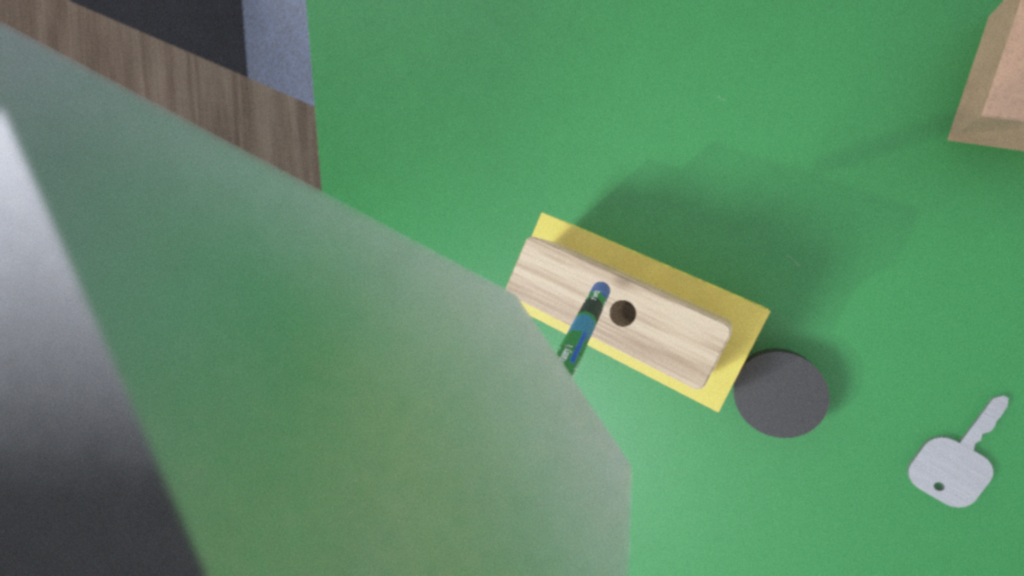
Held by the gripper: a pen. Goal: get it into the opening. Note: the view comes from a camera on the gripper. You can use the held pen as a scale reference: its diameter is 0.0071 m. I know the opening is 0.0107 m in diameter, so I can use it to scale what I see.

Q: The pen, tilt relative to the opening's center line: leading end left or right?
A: left

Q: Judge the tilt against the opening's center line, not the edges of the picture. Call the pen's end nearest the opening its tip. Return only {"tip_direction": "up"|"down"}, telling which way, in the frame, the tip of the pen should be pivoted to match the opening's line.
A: {"tip_direction": "down"}

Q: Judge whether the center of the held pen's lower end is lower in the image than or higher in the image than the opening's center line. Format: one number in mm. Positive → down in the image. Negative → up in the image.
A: -9

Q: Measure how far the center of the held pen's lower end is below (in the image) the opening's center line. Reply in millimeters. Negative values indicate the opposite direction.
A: -9

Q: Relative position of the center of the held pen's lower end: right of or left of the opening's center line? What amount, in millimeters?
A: 6 mm left
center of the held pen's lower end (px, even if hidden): (601,289)
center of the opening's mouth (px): (622,313)
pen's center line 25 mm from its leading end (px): (590,312)
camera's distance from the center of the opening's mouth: 21.4 cm
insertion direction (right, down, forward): [0.39, 0.00, 0.92]
